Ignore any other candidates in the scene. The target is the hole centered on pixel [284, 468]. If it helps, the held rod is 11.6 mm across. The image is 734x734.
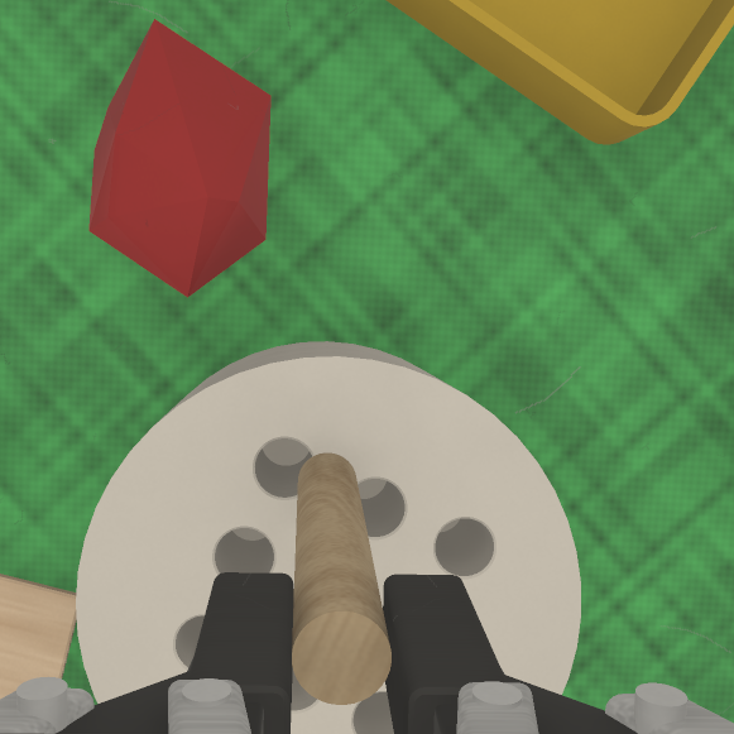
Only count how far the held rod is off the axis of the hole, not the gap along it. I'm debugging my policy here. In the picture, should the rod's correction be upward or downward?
Upward
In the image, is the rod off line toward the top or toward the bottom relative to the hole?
Toward the bottom
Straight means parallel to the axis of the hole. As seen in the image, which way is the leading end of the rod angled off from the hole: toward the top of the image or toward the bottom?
top
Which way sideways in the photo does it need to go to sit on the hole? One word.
left
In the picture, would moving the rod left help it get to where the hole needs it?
Yes
